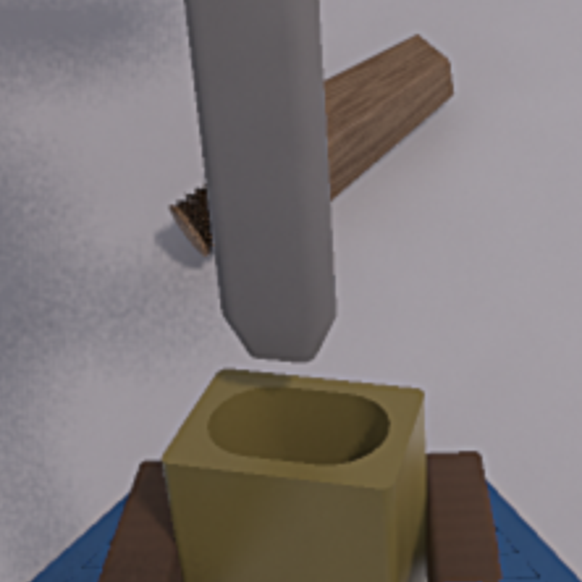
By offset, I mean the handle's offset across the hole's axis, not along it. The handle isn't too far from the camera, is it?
Yes, it is.

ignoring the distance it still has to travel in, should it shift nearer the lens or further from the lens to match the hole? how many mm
nearer the lens, 2.6 mm

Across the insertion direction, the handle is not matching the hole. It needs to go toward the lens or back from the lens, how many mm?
Toward the lens, 2.6 mm.

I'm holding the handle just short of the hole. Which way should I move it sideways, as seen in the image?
Right.

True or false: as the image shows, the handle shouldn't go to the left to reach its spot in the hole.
True
